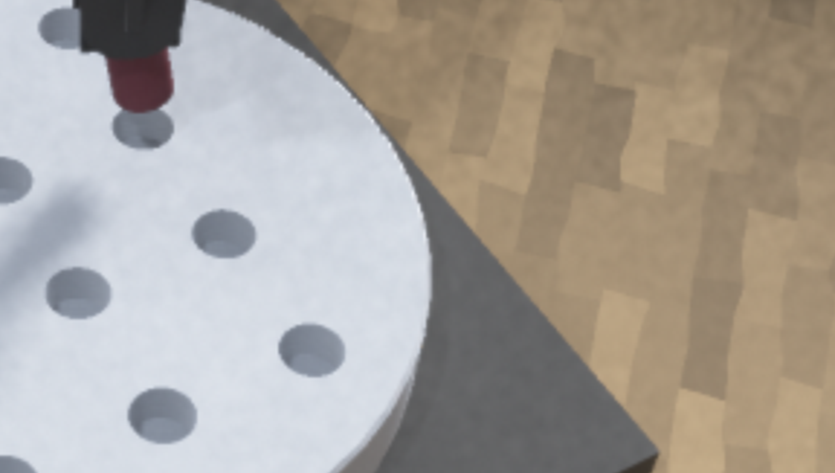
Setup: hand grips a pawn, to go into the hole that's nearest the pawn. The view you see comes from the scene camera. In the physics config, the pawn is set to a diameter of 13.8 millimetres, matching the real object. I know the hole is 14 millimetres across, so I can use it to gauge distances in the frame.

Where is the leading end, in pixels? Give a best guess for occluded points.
(143, 91)
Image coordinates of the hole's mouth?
(142, 127)
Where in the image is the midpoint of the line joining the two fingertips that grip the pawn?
(126, 26)
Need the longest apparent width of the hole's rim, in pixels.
62 px
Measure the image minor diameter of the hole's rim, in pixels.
45 px
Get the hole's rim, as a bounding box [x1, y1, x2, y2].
[111, 104, 173, 149]
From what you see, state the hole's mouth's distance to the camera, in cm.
47.4 cm
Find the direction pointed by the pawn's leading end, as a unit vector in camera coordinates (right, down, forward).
[0.10, 0.63, 0.77]
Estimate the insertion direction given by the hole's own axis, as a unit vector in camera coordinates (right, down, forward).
[-0.07, 0.64, 0.77]
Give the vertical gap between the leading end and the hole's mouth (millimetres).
13.2 mm
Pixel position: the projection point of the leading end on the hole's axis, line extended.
(145, 85)
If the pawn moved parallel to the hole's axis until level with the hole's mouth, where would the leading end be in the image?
(141, 133)
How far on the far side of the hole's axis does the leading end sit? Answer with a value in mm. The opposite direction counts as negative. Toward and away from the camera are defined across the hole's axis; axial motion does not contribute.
-2.0
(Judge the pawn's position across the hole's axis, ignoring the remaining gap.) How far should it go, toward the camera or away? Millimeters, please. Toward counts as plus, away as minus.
-2.0 mm
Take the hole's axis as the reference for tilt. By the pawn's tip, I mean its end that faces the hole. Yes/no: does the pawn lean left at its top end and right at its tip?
yes
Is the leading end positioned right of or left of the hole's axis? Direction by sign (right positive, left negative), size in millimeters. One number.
-0.3
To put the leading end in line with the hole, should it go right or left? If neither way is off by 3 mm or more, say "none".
none
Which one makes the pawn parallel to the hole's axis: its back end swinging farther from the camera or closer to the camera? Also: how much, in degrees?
farther, 1°
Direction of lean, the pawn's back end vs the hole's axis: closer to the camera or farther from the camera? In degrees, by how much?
closer, 1°
